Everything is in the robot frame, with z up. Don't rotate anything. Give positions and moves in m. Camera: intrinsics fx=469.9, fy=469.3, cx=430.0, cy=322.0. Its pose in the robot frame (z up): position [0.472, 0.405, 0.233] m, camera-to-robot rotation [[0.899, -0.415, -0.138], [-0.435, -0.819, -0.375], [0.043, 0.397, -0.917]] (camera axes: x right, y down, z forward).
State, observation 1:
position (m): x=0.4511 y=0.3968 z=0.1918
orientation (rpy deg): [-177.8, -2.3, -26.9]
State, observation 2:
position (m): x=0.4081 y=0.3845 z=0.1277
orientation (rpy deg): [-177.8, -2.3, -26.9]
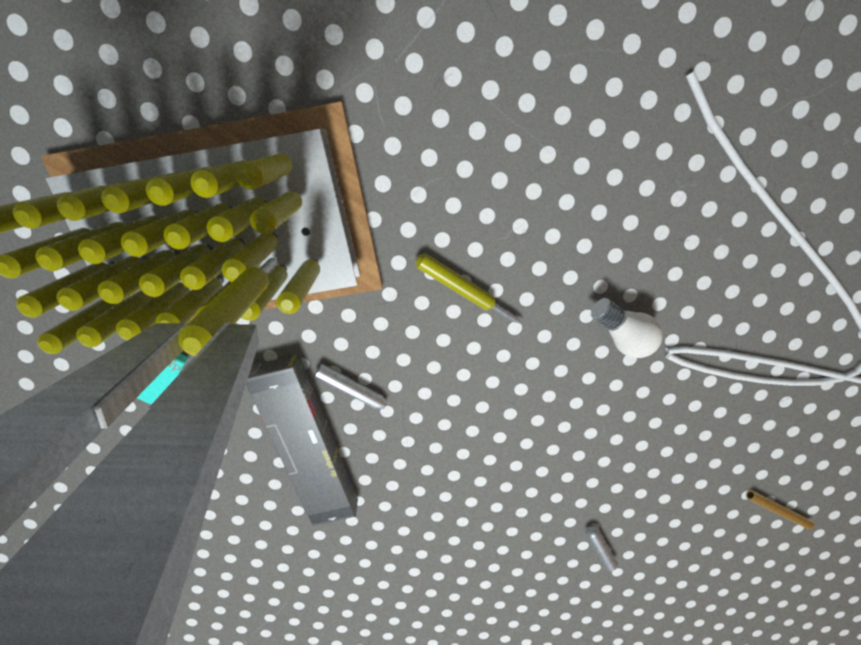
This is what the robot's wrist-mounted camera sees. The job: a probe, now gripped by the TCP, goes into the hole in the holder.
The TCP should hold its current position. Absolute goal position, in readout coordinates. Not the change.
x=0.4081 y=0.3845 z=0.1277
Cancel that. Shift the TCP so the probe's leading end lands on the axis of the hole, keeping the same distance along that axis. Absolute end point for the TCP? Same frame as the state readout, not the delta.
x=0.4102 y=0.3838 z=0.1277
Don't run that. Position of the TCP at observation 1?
x=0.4511 y=0.3968 z=0.1918
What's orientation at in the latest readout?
[-177.8, -2.3, -26.9]
